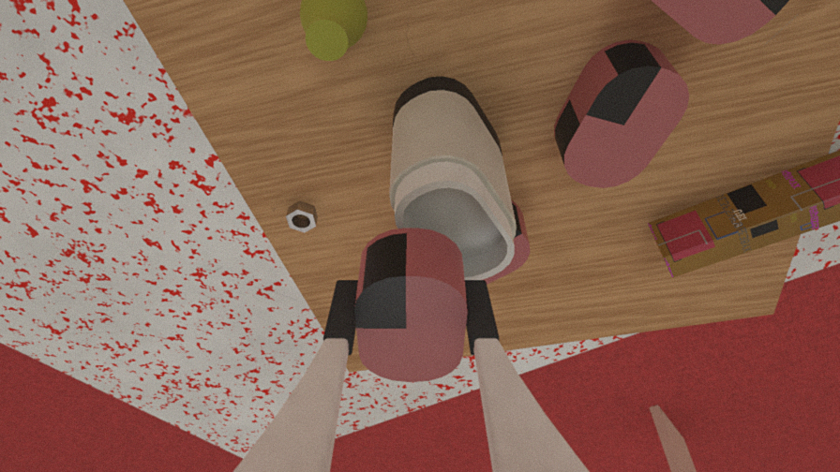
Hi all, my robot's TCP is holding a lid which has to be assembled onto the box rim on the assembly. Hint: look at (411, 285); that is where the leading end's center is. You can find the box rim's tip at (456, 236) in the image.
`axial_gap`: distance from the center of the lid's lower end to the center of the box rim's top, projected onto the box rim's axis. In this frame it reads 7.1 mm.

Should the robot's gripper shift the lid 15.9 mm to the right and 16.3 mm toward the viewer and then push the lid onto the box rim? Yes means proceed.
No. Swing the lid's rear end 2° away from the viewer, pivoting on its leading end. Turn it 32° anticlockwise, as seen from its rear end. Then make that move, and slide it straight on.

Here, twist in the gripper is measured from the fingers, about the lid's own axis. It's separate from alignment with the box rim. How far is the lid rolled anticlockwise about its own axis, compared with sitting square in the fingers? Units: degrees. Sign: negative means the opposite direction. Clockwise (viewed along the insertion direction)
0
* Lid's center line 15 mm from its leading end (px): (411, 318)
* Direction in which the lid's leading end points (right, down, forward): [0.01, -0.66, 0.75]
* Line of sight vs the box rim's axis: 44°
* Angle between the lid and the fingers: 14°
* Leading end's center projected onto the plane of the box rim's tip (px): (411, 270)
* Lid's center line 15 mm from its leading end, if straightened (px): (411, 319)
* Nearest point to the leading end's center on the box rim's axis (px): (457, 250)
